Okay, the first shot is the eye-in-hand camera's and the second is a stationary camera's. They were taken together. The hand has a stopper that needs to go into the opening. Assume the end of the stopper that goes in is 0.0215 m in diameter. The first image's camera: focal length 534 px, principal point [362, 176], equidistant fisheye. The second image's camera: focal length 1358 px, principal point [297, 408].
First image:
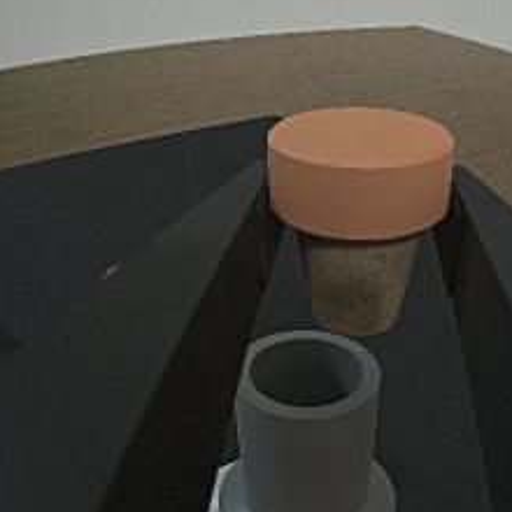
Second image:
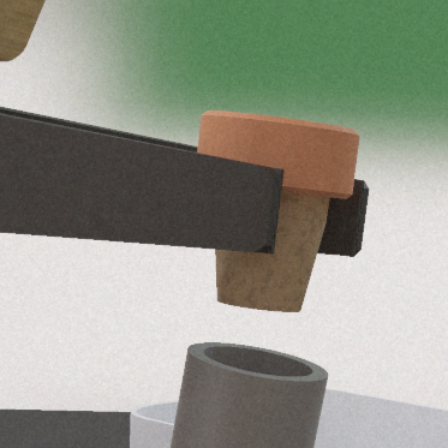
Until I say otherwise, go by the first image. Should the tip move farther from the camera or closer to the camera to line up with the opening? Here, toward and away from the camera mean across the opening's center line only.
Closer
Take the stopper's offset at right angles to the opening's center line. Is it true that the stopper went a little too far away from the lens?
Yes
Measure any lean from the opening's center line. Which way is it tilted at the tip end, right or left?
right
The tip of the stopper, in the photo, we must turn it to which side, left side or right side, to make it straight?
left
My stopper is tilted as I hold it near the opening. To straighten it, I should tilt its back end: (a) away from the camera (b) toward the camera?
a
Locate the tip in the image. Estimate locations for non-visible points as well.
[356, 309]
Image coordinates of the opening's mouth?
[306, 370]
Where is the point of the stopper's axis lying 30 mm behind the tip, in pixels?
[360, 159]
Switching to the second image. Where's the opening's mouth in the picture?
[258, 361]
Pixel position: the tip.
[258, 305]
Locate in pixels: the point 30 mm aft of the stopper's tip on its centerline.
[277, 148]
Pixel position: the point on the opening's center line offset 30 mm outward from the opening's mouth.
[285, 214]
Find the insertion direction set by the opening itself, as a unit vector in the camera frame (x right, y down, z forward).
[-0.19, 0.95, 0.23]
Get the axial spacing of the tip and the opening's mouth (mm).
12.7 mm
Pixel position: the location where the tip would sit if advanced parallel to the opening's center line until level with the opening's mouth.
[247, 369]
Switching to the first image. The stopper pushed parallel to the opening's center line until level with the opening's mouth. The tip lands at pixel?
[353, 362]
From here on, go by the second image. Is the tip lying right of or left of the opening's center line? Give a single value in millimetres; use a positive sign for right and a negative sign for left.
-1.9
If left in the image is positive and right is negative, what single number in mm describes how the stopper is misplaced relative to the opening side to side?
+1.9 mm
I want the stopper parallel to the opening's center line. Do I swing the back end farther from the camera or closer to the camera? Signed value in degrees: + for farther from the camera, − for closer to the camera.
-4
